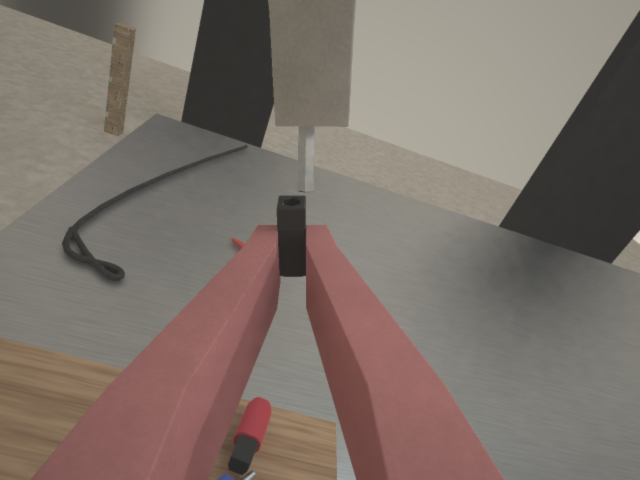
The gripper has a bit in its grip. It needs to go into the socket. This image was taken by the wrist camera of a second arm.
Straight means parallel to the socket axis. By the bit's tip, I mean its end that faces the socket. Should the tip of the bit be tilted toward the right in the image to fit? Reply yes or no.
yes
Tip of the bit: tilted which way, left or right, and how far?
2° to the left
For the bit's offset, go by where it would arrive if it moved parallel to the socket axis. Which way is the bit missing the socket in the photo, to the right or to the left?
It's missing it to the right.
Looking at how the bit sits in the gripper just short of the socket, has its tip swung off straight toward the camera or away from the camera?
Its tip has swung 15° toward the camera.
